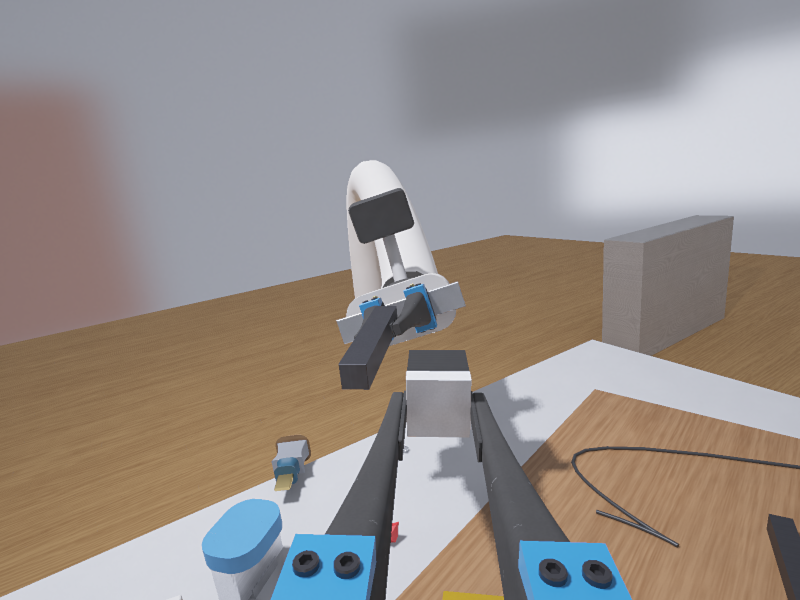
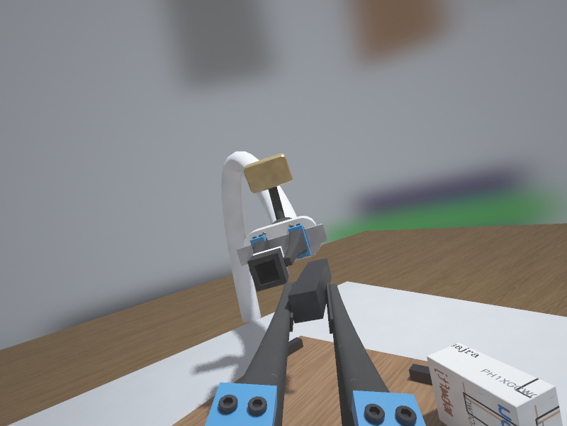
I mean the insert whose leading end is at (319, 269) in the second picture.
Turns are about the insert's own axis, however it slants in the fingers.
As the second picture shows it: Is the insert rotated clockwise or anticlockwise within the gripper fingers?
anticlockwise
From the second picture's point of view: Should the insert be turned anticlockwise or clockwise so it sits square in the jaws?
clockwise
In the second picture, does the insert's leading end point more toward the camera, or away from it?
away
